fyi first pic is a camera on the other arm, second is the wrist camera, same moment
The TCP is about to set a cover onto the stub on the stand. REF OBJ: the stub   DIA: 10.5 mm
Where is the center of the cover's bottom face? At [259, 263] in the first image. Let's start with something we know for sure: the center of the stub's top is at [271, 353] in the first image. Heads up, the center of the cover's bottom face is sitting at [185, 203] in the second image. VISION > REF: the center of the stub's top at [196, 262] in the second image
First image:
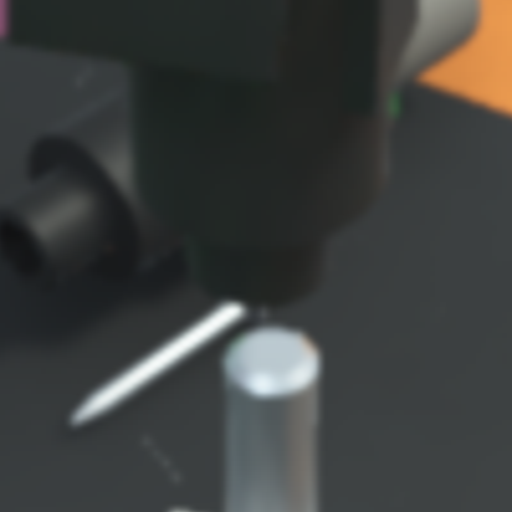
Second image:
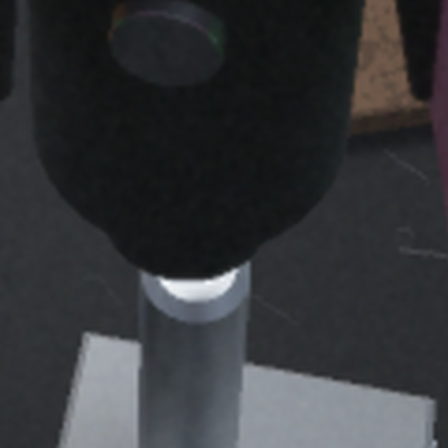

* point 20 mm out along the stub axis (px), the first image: [272, 219]
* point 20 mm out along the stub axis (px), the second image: [201, 139]
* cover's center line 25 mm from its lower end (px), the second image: [193, 32]
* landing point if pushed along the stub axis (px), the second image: [182, 278]
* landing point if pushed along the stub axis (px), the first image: [259, 344]
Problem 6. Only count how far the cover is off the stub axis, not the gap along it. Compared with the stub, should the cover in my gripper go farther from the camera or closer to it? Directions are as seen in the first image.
It should go closer to the camera.
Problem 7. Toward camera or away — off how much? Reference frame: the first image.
1.5 mm away from the camera.
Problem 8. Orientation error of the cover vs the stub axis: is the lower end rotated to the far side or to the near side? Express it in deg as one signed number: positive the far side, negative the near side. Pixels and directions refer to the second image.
0
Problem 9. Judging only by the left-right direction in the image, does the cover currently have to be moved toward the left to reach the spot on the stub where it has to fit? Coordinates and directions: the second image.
No
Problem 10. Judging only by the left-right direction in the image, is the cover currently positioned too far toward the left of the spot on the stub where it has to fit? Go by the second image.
Yes
